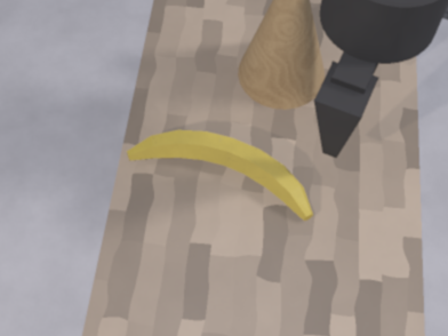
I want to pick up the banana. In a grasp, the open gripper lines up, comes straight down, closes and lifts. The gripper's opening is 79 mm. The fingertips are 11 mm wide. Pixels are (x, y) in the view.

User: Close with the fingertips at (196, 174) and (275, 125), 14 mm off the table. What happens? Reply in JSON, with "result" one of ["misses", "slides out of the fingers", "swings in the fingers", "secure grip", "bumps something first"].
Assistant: {"result": "slides out of the fingers"}
